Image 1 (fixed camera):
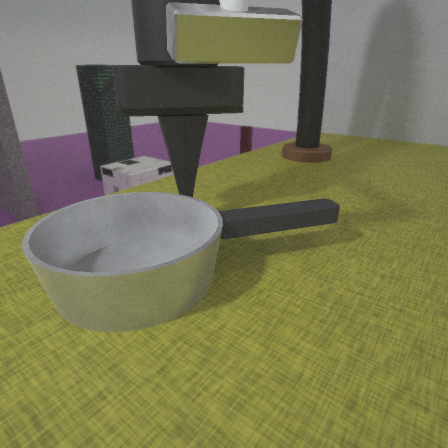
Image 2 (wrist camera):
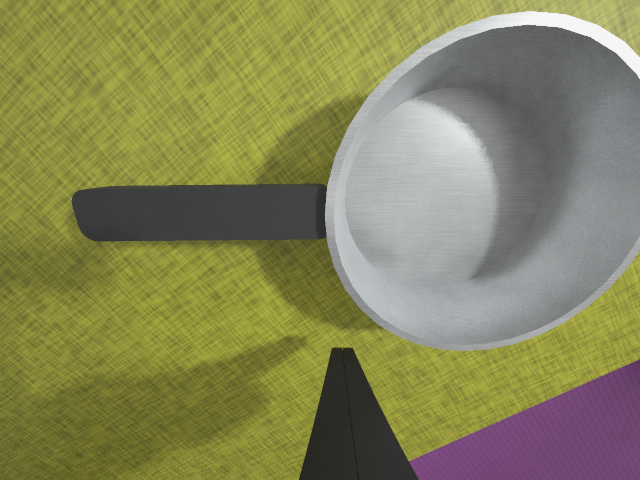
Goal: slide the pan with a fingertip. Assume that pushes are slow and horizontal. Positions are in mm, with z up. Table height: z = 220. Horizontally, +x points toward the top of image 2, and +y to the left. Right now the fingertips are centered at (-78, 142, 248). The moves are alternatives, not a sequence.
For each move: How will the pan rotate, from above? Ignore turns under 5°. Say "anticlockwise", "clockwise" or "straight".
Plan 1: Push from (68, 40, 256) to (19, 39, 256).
clockwise
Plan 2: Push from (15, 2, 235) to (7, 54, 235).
straight
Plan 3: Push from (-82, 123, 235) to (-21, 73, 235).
anticlockwise
